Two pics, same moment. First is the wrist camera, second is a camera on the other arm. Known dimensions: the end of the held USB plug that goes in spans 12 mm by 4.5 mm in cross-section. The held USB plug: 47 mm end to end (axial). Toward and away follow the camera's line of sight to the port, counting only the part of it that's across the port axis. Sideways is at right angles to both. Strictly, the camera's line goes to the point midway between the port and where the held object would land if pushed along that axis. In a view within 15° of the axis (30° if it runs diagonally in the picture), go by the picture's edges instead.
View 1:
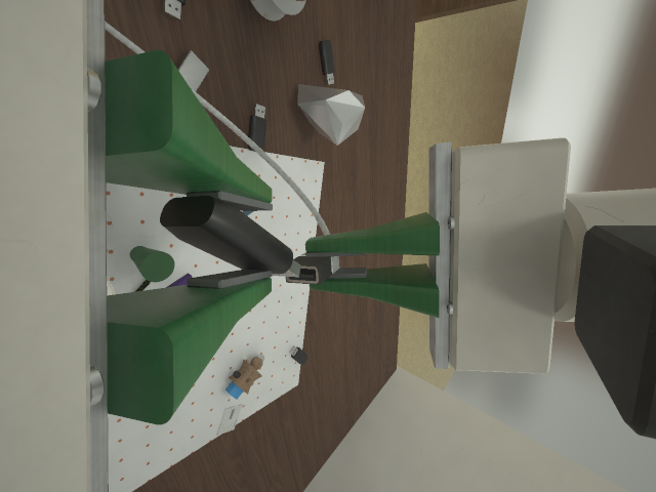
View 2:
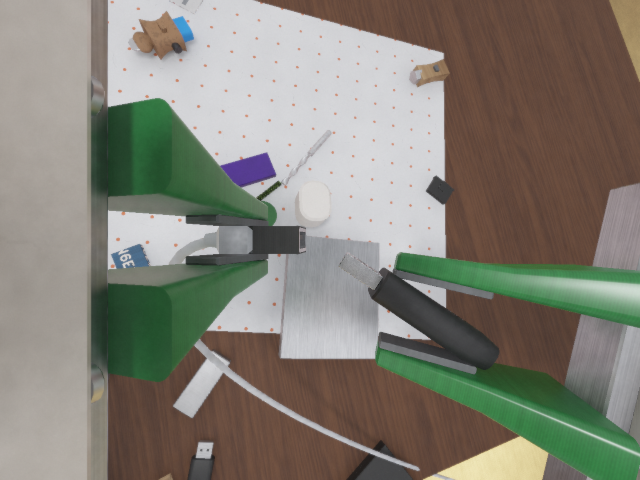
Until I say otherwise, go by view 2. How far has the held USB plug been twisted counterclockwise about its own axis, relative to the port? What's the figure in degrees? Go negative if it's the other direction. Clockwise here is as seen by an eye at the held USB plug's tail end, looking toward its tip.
0.0
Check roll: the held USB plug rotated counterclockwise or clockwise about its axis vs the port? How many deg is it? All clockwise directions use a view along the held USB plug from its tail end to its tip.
0.0°
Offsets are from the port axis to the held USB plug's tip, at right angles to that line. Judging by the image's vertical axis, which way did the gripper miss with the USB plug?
Down
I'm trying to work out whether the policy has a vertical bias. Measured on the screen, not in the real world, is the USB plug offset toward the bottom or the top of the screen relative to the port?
Bottom
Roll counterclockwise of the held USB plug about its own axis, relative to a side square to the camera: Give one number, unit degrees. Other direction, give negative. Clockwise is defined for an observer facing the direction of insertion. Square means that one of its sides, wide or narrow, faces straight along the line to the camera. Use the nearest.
3.5
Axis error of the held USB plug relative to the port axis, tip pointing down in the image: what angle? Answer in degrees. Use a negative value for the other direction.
-33.6
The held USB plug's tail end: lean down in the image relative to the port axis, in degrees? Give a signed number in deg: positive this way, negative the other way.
33.6
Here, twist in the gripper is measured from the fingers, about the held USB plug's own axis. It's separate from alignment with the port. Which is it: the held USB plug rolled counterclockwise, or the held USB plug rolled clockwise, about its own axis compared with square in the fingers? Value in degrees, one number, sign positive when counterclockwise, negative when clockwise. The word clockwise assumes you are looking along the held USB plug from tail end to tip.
-0.1
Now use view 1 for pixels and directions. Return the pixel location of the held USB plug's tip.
(285, 270)
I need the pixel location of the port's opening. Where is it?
(301, 274)
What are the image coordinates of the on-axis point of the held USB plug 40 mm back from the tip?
(207, 224)
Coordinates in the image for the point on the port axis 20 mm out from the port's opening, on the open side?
(274, 292)
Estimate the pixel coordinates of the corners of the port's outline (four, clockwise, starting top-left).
(287, 267), (315, 269), (316, 281), (288, 279)
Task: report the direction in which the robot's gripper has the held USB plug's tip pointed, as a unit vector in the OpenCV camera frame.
[0.35, 0.35, 0.87]
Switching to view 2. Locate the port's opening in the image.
(302, 239)
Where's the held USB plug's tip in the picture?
(342, 258)
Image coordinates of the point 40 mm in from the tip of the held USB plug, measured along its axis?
(460, 336)
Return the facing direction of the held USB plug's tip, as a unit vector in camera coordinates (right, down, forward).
[-0.83, -0.55, 0.08]
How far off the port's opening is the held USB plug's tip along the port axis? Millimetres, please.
12.0 mm
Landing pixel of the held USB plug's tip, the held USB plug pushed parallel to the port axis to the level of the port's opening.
(302, 258)
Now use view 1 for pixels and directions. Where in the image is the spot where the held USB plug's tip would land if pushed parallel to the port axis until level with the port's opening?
(300, 261)
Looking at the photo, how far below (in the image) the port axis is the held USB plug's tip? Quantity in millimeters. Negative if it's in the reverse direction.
-4.6
